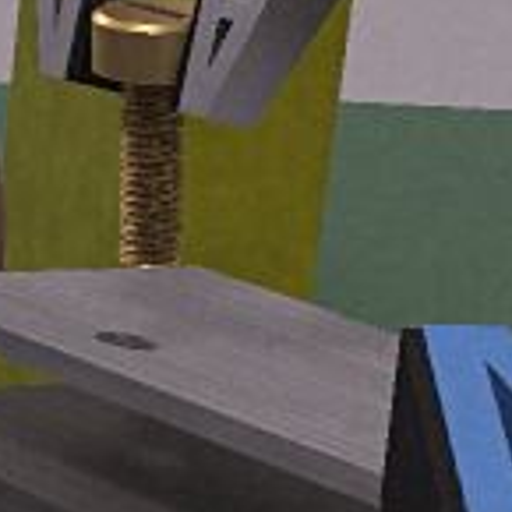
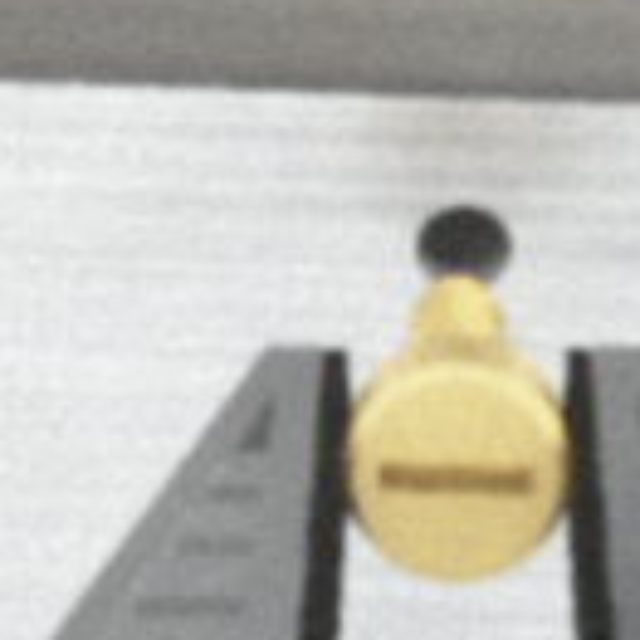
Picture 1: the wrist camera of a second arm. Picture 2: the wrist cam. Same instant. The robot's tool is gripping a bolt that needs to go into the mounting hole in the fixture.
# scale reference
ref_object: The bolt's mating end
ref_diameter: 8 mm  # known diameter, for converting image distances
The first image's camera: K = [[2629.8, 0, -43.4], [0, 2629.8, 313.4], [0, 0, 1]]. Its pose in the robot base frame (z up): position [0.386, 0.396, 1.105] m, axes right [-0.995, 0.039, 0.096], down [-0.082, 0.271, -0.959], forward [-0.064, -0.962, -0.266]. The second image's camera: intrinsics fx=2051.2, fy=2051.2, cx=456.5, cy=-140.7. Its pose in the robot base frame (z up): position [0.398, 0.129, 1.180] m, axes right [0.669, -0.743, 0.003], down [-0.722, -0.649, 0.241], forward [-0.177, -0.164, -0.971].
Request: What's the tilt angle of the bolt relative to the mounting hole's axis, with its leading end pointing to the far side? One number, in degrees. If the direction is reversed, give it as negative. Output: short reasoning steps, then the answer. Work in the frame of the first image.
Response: If it were straight, the bolt would be seen about 80° from end-on
It's seen about 70° from end-on
Its back end leans 80 - 70 = 10° to the near side, so its leading end points to the far side
Final answer: 10
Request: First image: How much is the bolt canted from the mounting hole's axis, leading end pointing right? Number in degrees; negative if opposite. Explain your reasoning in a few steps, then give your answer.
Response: Leading end at (150, 259)
30 mm back along its center line: (154, 27)
If it were straight, that would be at (192, 23)
The difference has a component of 36.2 px left
At about 8.2 px/mm, that's 36.2 / 8.2 = 4.4 mm
Its back end leans asin(4.4 / 30) = 8° that way, so its leading end points right
Final answer: 8
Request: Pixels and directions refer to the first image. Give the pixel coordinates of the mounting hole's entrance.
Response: (127, 341)
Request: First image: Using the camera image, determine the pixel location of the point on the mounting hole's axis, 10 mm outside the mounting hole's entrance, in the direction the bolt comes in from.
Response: (141, 264)
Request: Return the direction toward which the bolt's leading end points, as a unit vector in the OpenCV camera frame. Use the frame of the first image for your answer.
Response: [0.01, 0.93, 0.37]
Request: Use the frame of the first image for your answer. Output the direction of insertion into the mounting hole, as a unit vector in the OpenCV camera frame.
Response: [-0.16, 0.97, 0.21]
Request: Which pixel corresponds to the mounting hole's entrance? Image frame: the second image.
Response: (463, 249)
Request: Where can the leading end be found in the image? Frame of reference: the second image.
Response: (456, 323)
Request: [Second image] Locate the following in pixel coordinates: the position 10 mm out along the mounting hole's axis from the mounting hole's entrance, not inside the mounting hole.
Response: (463, 310)
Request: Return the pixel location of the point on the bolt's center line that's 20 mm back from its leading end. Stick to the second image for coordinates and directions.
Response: (456, 411)
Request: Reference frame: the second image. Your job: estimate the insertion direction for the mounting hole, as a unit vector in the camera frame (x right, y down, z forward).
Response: [0.00, -0.32, 0.95]
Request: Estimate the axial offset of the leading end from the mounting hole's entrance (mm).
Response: 10.8
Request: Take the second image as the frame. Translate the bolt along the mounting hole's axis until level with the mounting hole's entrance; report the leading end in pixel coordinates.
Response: (456, 256)
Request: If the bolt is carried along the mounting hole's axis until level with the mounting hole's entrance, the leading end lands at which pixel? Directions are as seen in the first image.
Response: (135, 342)
